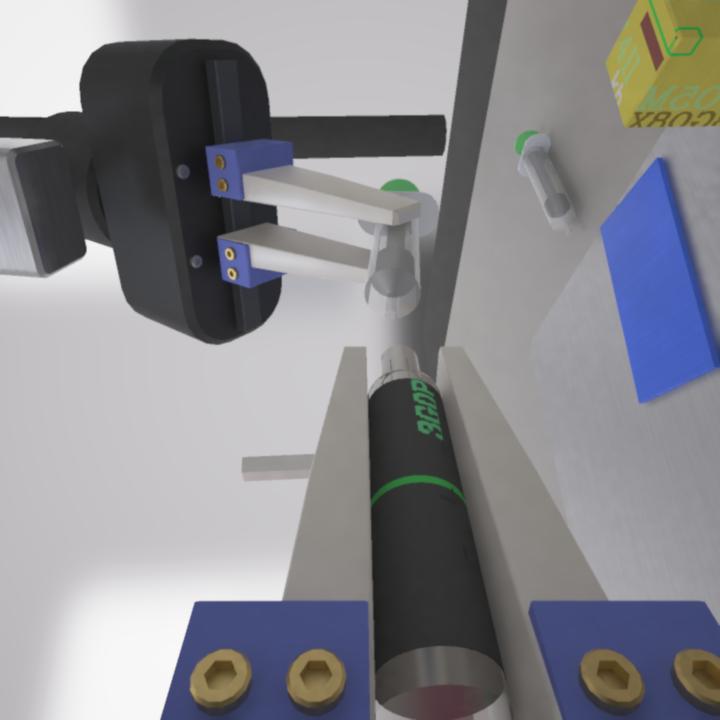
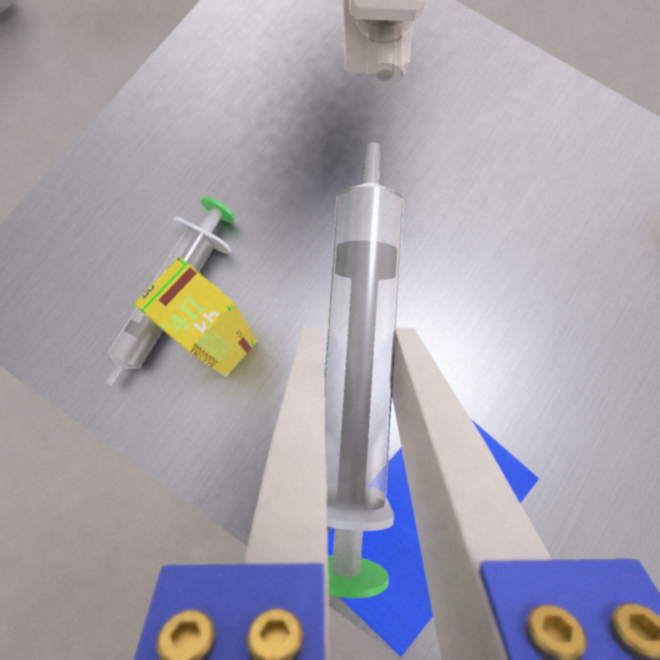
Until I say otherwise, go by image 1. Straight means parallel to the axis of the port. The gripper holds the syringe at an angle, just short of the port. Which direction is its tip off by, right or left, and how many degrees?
Left, 5 degrees
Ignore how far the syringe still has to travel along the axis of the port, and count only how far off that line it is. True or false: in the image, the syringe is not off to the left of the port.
False
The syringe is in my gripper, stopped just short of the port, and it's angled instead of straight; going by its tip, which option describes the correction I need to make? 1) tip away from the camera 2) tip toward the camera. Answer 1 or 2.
2
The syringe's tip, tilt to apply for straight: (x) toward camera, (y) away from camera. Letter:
x
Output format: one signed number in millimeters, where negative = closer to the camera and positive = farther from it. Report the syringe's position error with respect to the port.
-3
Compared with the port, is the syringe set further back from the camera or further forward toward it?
Further forward
